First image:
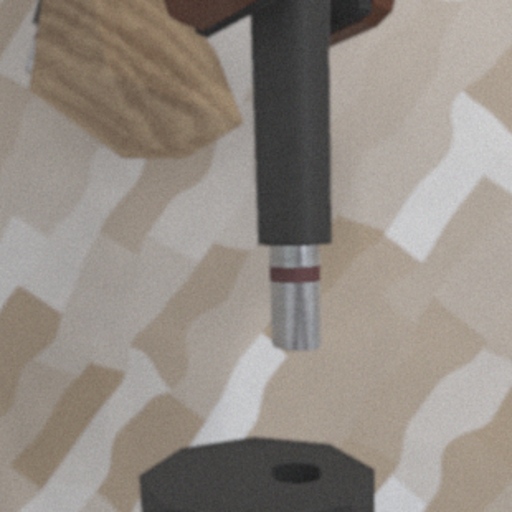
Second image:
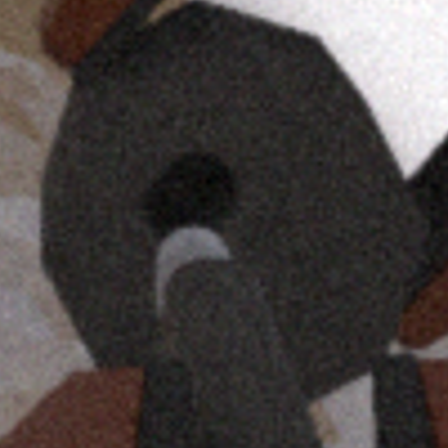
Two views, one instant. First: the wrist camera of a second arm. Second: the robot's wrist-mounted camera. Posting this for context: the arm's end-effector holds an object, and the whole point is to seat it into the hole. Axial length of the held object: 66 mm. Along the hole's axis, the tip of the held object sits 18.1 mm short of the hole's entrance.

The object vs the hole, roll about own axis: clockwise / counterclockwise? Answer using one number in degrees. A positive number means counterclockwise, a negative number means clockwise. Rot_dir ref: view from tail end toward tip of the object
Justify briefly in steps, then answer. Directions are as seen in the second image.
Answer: Across its tip, its midline runs from (155, 272) to (228, 275)
Matched to the hole, that would run from (164, 251) to (219, 296)
So it's rolled about 37° counterclockwise
Answer: 37
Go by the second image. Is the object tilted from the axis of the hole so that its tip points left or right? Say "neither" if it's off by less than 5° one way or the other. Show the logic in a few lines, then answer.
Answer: Tip at (191, 274)
30 mm back along its center line: (234, 420)
If it were straight, that would be at (229, 426)
The difference has a component of 6.2 px right
At about 16.15 px/mm, that's 6.2 / 16.15 = 0.4 mm
Its tail end leans asin(0.4 / 30) = 1° that way, so its tip points left
Answer: neither
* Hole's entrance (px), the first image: (296, 471)
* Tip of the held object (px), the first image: (296, 346)
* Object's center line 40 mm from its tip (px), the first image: (289, 45)
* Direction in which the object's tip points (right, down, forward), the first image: [0.05, 0.98, 0.20]
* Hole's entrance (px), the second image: (190, 200)
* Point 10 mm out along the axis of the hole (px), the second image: (199, 234)
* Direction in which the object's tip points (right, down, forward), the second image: [-0.08, -0.08, 0.99]
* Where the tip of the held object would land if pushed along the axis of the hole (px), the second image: (175, 208)
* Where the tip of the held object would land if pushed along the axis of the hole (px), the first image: (299, 468)
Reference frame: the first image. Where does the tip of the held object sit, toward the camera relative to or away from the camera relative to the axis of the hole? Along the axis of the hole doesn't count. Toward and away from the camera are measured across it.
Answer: Away
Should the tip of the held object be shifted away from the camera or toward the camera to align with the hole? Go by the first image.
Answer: Toward
